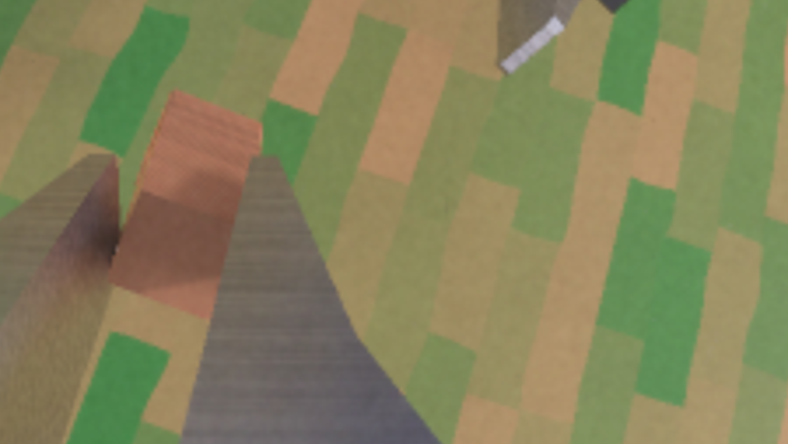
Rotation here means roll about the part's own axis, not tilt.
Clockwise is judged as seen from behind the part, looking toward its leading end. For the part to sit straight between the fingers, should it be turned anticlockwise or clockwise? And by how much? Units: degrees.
Anticlockwise, 23°
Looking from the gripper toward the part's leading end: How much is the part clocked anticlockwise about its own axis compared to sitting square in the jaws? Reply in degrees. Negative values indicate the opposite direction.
-23
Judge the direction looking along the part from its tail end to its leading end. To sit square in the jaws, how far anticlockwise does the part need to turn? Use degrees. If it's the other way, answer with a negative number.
23
